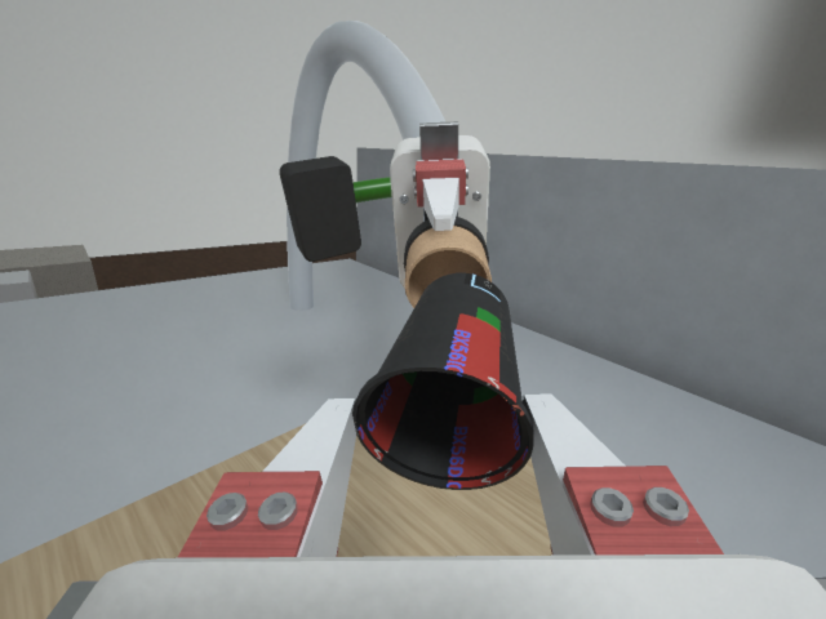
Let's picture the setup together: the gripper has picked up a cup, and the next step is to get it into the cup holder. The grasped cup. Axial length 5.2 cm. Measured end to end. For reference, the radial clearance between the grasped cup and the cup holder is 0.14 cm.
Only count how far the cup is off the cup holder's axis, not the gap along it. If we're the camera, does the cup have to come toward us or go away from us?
away from us
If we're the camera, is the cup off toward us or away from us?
toward us
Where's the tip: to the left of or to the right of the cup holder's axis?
right
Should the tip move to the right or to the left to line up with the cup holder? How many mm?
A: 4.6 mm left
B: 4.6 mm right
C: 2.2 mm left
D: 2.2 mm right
A
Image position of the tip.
(463, 312)
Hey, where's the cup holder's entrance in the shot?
(448, 286)
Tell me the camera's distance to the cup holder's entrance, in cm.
16.7 cm
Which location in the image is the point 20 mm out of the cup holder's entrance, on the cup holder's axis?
(450, 313)
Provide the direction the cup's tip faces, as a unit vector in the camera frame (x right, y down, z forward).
[0.19, -0.57, 0.80]
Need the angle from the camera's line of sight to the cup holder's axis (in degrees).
30.2
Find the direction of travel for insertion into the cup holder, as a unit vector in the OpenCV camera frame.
[0.01, -0.57, 0.82]
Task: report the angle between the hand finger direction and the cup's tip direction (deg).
11.8
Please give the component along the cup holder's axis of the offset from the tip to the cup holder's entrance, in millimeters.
33.1
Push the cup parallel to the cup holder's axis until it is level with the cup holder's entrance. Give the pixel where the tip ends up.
(457, 267)
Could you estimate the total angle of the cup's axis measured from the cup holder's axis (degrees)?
10.2
